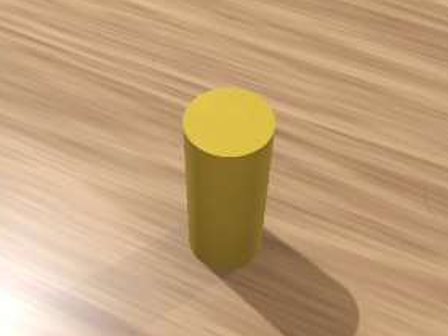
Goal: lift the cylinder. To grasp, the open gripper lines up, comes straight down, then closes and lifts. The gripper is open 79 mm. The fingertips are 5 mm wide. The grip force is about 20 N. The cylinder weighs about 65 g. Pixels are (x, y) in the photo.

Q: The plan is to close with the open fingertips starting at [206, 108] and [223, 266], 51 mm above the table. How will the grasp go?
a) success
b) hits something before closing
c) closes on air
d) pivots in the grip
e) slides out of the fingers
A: a
